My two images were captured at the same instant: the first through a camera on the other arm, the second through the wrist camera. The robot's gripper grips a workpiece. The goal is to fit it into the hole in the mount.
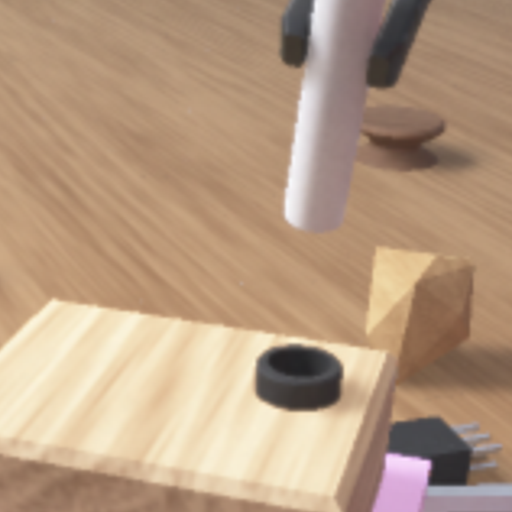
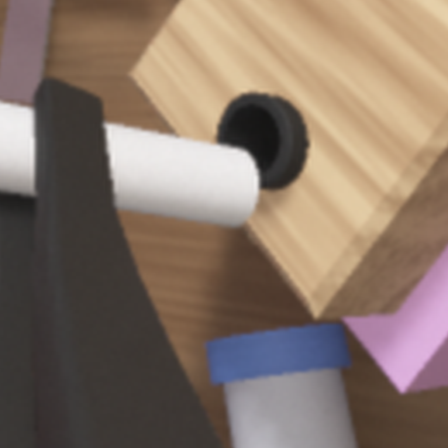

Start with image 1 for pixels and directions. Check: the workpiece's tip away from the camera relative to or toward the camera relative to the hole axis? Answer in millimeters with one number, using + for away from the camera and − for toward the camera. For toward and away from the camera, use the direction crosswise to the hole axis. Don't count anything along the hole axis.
11.7
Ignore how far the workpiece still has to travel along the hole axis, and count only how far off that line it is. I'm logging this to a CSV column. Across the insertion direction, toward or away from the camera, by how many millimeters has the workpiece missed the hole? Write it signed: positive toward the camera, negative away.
-11.7
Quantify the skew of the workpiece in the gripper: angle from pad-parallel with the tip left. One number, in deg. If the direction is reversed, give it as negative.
0
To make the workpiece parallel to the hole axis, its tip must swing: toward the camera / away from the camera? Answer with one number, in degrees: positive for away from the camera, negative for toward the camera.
-15
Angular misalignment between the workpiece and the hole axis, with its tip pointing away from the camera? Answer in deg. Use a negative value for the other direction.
15
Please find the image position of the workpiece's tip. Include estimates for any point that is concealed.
(313, 214)
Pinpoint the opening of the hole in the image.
(299, 362)
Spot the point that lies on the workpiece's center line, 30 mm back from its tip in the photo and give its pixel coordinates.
(347, 17)
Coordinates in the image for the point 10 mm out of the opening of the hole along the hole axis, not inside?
(304, 297)
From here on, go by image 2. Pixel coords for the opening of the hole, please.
(251, 139)
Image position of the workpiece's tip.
(234, 187)
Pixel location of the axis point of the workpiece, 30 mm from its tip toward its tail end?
(15, 148)
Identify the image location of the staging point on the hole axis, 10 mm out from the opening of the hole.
(208, 133)
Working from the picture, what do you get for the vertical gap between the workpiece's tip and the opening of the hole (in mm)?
17.9 mm
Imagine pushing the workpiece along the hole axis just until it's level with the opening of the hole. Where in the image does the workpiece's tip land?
(314, 193)
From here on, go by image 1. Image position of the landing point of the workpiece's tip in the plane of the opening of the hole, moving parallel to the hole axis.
(305, 327)
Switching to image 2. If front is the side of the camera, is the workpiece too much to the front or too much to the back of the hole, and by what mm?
Too much to the front, 10.1 mm.
